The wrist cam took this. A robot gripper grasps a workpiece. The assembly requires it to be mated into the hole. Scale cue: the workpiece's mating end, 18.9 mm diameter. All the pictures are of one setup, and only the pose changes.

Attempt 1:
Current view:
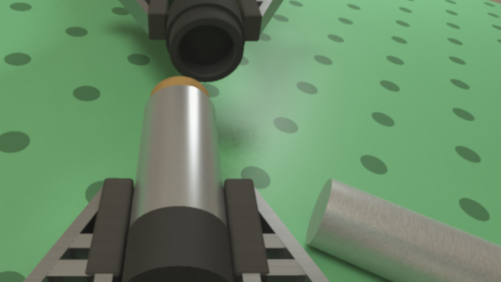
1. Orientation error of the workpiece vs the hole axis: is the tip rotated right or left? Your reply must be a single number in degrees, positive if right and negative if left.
0

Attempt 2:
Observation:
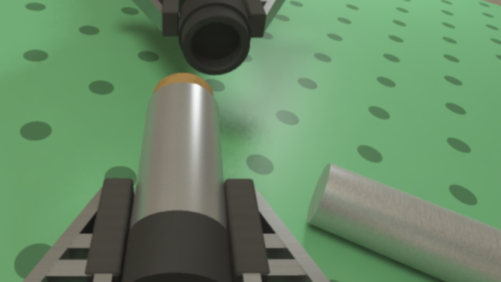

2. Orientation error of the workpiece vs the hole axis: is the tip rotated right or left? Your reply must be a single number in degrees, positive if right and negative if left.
1

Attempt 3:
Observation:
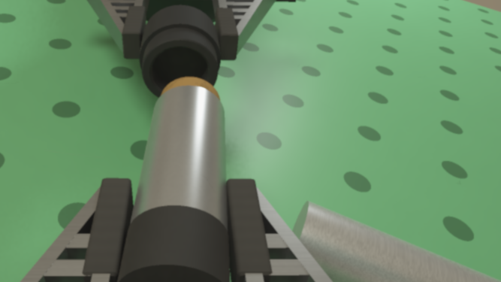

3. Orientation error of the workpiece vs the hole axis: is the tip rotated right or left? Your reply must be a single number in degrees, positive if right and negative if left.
4

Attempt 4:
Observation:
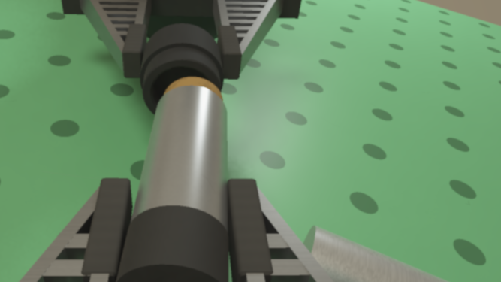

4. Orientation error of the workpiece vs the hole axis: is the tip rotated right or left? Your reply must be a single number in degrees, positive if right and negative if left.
5

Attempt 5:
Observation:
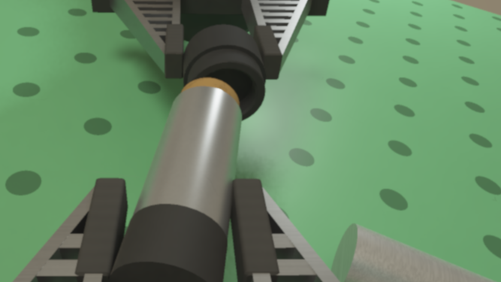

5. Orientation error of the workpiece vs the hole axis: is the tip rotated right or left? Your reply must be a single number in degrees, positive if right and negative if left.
11

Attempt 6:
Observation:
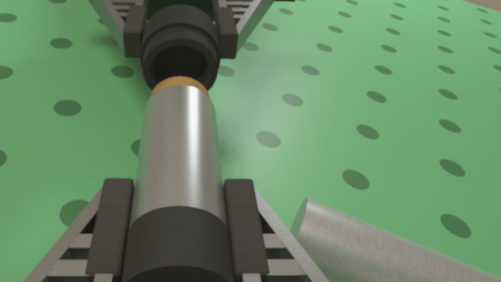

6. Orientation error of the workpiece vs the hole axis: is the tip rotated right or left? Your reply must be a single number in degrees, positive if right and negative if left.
0

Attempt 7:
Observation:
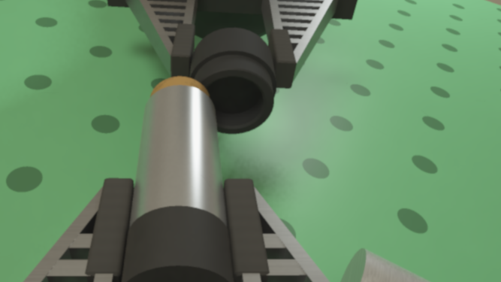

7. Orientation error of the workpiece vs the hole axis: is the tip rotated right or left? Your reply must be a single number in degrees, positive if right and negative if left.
-5

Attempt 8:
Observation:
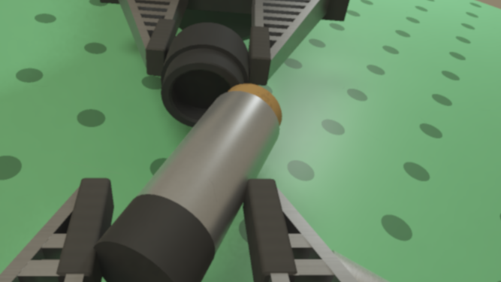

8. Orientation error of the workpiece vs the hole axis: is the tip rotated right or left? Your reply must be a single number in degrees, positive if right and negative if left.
21
